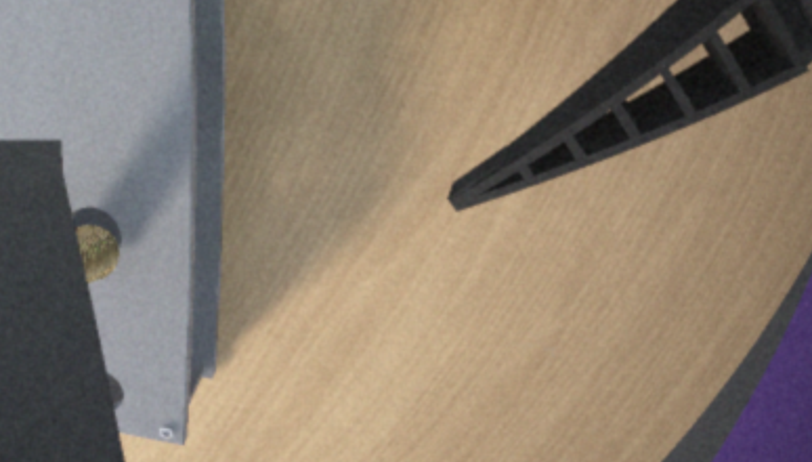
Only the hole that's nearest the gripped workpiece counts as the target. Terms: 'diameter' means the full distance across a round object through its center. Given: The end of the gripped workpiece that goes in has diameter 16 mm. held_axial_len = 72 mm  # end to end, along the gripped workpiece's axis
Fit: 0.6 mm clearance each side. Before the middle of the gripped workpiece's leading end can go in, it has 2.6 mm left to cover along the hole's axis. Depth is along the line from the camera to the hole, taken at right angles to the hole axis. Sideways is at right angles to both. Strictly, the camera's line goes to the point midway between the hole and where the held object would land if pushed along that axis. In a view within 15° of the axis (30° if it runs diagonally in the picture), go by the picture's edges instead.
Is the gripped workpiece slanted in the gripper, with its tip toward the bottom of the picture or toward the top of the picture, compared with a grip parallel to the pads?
Down
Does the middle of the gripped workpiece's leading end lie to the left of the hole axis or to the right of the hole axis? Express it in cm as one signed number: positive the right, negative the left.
+0.37
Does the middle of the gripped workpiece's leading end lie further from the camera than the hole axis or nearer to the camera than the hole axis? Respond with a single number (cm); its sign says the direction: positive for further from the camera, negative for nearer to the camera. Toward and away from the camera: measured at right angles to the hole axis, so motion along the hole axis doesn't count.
+0.24
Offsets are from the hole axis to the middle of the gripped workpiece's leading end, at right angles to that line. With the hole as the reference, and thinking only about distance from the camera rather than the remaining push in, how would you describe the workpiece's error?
Further from the camera than the target
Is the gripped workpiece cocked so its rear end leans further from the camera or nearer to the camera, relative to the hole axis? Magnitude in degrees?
Nearer, 16°
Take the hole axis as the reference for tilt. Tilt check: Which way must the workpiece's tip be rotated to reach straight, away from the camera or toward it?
The tip must be rotated 16° toward the camera.
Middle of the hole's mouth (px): [93, 235]
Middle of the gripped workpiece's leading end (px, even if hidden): [94, 252]
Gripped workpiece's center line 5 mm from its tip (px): [88, 253]
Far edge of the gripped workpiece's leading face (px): [76, 268]
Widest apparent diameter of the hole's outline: 60 px
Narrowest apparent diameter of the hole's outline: 50 px
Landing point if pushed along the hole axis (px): [97, 249]
